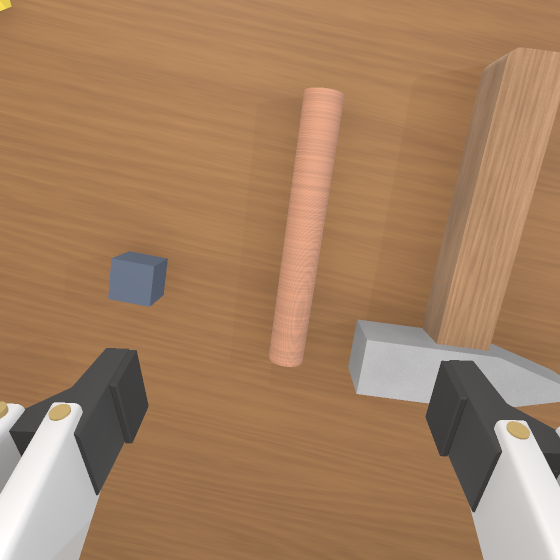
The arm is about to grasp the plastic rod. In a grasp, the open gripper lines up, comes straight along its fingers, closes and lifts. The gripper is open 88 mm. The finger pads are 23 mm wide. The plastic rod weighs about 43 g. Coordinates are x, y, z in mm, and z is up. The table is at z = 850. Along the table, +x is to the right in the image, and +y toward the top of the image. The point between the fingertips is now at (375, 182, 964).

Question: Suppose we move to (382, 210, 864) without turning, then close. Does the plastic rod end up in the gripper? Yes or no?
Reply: Yes

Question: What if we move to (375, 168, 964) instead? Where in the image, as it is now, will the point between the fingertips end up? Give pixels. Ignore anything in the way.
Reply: (286, 423)

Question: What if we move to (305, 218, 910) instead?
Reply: (122, 240)
